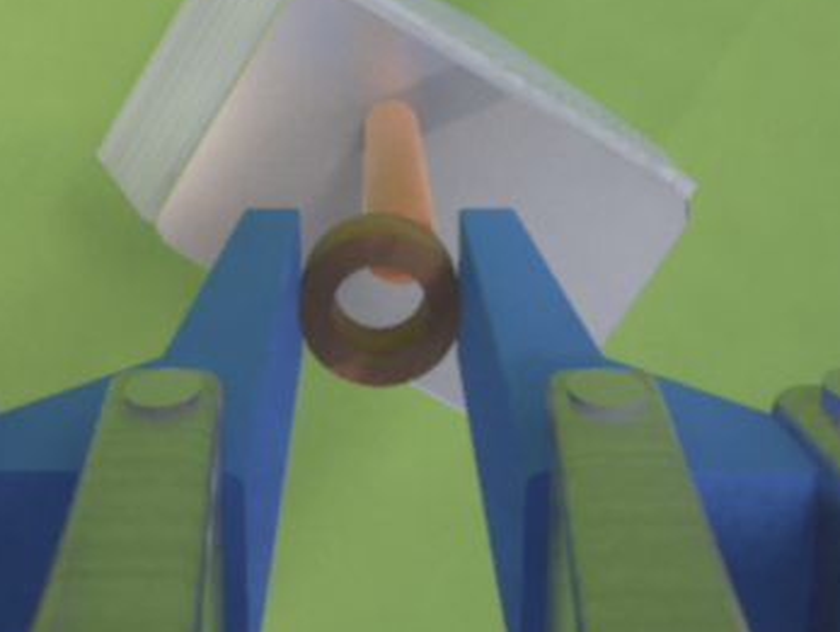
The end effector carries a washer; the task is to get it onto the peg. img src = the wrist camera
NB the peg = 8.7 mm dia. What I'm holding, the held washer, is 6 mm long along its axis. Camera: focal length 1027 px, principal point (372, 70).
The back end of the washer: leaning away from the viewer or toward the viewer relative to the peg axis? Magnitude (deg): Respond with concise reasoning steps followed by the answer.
Leading end at (379, 285)
10 mm back along its center line: (380, 328)
If it were straight, that would be at (380, 328)
The difference has a component of 0.0 px away from the viewer
At about 10.09 px/mm, that's 0.0 / 10.09 = 0.0 mm
Its back end leans asin(0.0 / 10) = 0° that way
So: 0°
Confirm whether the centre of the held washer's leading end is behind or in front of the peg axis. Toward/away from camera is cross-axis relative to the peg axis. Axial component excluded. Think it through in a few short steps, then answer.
Leading end at (379, 285), peg at (401, 254)
Gap along the axis ≈ 10.4 mm
Pushed straight on, it lands at (378, 248)
Its miss has a component of 7.3 px toward the viewer
Scale that way ≈ 8.46 px/mm
Offset = 7.3 / 8.46 = 0.9 mm
So: in front
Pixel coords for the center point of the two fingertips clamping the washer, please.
(379, 285)
